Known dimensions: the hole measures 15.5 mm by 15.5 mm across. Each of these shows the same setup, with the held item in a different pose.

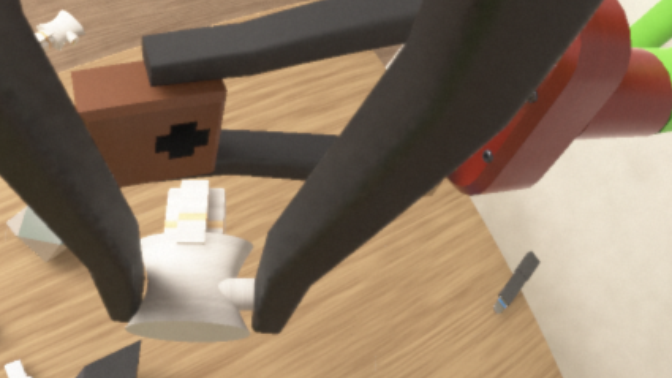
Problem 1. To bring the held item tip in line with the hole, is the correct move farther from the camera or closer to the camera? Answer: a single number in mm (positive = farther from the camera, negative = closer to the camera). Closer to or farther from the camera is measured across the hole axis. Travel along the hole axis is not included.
-2

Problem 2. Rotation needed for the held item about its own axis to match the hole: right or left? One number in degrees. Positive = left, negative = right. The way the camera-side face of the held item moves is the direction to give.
-11

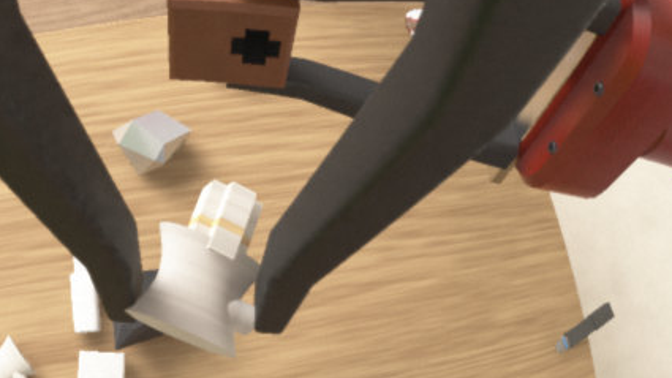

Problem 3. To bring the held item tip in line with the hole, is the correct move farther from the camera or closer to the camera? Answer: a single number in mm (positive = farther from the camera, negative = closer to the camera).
1

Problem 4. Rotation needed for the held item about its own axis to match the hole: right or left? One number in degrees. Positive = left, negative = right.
21

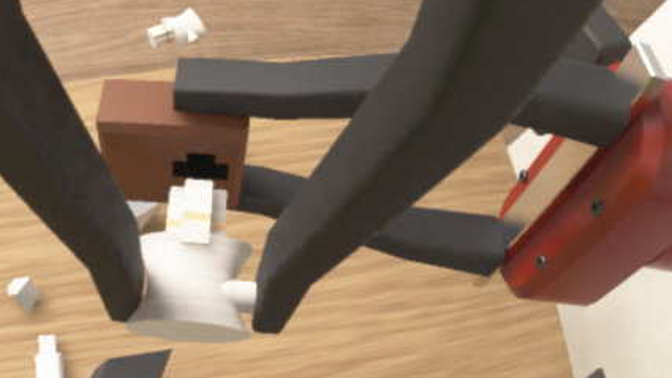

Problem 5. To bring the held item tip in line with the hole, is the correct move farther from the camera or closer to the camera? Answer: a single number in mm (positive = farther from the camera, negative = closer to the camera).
0

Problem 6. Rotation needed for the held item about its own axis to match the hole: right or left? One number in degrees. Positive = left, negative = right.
0

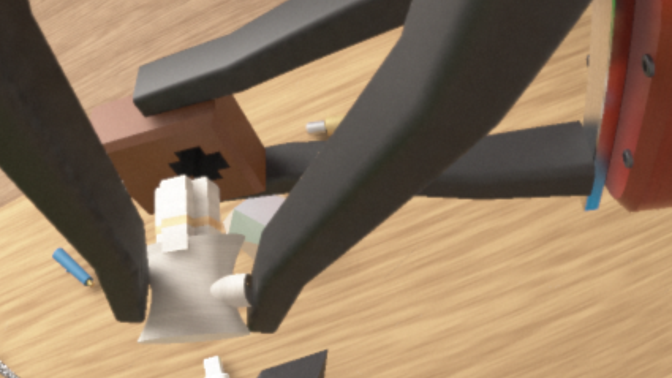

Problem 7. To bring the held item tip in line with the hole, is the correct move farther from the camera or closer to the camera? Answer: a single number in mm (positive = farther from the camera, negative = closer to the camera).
4

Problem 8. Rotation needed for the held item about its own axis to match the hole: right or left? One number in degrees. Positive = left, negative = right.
-2

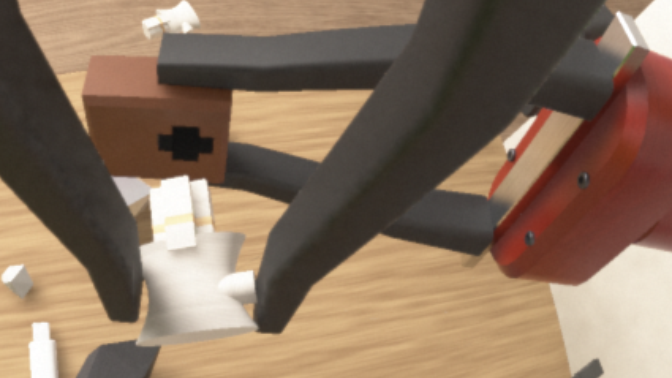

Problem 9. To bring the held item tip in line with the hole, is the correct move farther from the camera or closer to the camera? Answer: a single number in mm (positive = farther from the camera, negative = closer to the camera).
2

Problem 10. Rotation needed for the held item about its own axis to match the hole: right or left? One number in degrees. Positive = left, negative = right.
-13

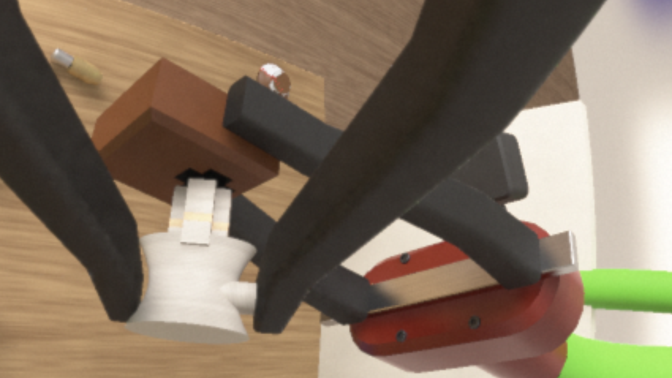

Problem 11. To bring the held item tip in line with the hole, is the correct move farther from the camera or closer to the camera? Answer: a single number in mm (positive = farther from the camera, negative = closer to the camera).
0

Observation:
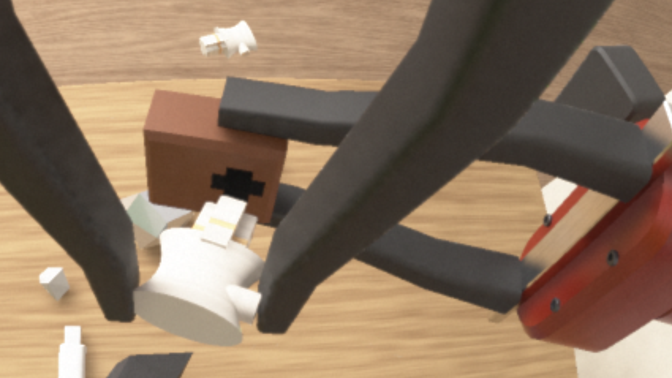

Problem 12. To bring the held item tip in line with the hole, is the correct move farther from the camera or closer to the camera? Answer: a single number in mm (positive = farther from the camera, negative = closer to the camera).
0

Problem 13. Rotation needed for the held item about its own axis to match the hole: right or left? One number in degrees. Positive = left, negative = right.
0

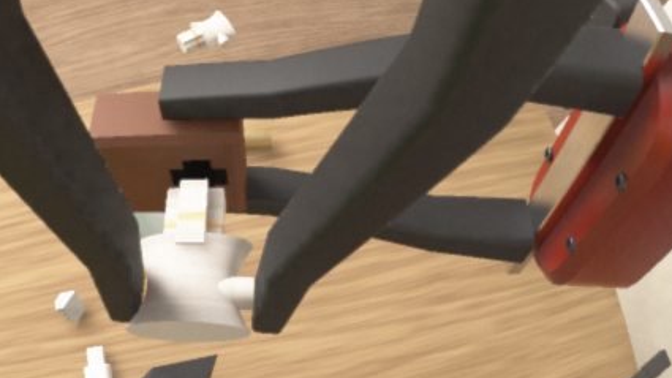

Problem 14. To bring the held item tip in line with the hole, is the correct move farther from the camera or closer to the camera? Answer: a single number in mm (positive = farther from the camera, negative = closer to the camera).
0

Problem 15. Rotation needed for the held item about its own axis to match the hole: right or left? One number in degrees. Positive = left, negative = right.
0
